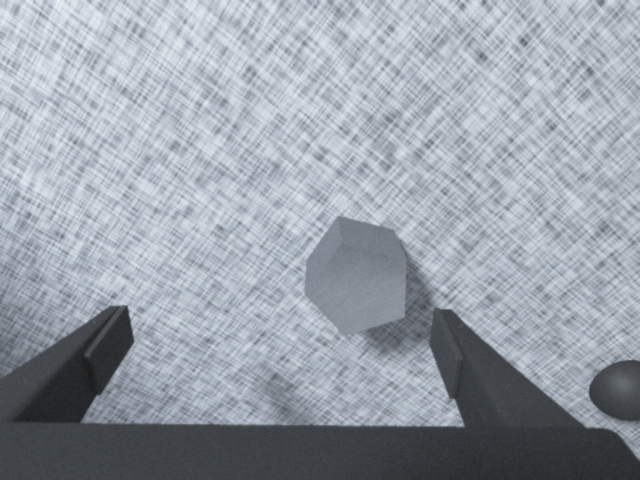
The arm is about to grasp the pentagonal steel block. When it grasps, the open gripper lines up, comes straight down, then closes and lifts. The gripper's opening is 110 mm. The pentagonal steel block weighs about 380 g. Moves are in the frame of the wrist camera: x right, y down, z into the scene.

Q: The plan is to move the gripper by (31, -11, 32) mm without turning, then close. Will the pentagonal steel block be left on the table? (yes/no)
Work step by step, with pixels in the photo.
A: Open fingertips: (233, 283) and (481, 286)
Their height above the table: 31 mm
Way in: clear.
The fingers overlap it by 3 mm from their tips.
Width at the pads: 44 mm
Once gripped, the pads press on it head-on.
Weight: about 380 g
Center of mass: (357, 273), 2 mm horizontally from the middle of where it's gripped
The pads can hold that.
Answer: no

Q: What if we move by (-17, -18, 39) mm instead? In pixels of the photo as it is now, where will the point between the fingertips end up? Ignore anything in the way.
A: (251, 267)

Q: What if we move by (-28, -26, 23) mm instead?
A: (220, 251)
